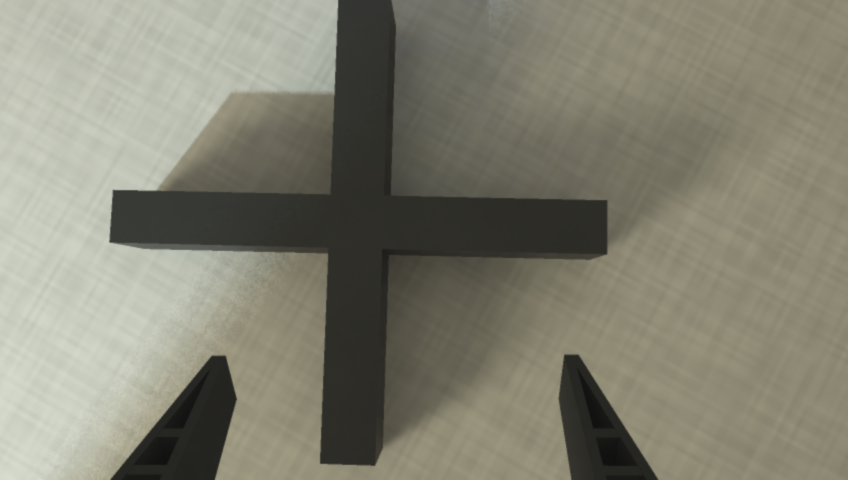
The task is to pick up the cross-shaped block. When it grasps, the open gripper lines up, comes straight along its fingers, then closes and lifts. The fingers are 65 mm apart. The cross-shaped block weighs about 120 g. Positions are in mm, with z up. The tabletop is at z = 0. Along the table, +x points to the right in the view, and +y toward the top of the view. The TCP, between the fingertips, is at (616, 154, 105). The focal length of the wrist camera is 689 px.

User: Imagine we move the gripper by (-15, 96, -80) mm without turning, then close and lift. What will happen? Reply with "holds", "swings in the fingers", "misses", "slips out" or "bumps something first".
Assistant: holds

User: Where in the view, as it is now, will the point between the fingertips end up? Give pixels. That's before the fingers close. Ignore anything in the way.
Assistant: (366, 53)

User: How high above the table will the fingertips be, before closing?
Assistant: 25 mm
